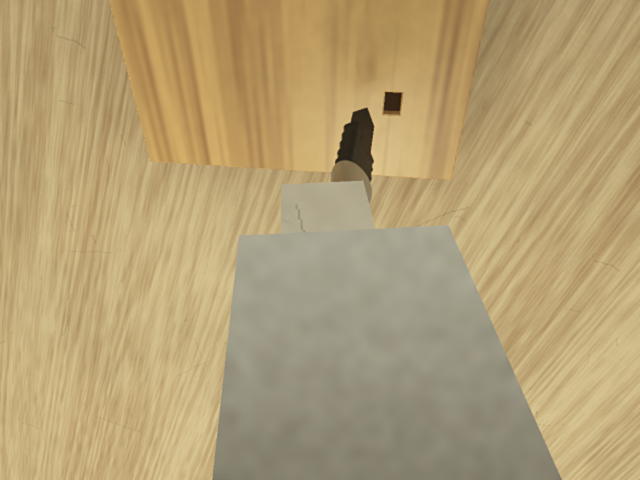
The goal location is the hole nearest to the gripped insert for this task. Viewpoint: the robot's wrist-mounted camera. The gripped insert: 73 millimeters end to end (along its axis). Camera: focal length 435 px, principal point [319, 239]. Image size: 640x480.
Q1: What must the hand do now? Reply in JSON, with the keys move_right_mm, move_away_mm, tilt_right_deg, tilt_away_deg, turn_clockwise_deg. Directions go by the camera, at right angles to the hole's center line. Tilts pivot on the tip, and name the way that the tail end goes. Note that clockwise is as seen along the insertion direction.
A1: {"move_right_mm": 6.8, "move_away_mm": 0.7, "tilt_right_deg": 2, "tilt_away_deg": -4, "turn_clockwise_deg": 23}
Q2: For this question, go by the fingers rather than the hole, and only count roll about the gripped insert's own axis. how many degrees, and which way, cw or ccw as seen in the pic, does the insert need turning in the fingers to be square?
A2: 23° cw
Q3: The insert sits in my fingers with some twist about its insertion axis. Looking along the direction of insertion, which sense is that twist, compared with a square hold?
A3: Counterclockwise
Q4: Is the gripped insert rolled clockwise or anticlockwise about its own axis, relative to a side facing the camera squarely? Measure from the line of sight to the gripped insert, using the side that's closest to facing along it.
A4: Anticlockwise
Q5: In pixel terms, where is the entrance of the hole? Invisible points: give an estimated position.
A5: [392, 103]
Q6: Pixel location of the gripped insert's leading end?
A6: [363, 118]
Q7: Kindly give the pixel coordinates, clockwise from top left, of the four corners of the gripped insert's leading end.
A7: [352, 111], [367, 106], [374, 125], [360, 130]
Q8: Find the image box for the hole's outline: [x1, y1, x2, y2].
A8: [383, 92, 402, 115]
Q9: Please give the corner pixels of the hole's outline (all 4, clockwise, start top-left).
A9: [385, 92], [402, 93], [399, 115], [383, 114]
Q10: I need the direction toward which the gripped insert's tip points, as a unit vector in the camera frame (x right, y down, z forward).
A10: [0.16, -0.66, 0.73]
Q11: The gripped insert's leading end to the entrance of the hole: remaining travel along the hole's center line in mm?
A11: 12.1 mm
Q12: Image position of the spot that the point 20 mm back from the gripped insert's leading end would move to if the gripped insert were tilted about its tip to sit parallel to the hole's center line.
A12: [359, 157]
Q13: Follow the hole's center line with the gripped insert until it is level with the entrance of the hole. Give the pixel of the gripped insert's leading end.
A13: [365, 100]
